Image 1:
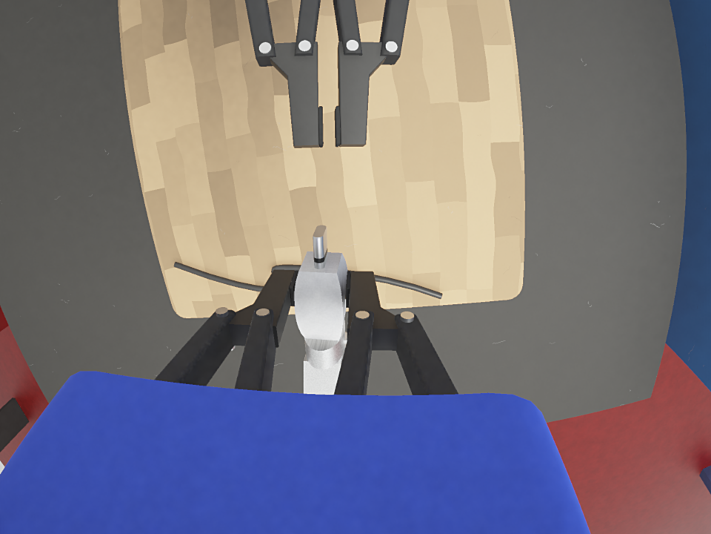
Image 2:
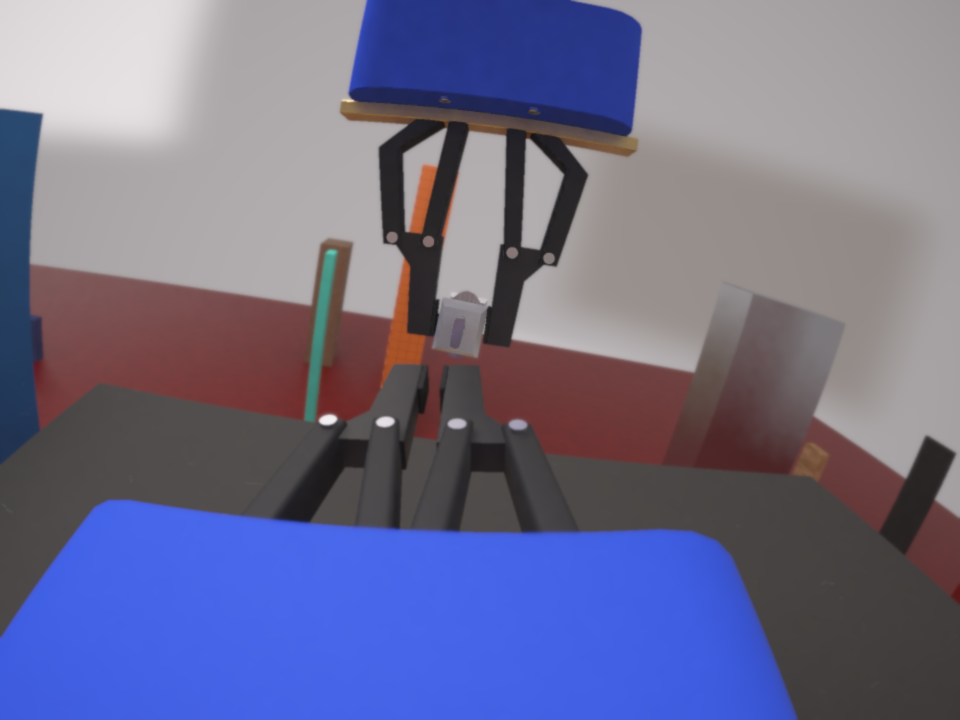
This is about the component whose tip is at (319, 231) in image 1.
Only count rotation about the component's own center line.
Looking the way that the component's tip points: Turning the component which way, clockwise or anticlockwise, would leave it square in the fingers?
clockwise
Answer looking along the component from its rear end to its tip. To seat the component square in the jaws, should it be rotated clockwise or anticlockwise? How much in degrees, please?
4.1 degrees clockwise
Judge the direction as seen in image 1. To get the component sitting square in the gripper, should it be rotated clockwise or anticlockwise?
anticlockwise
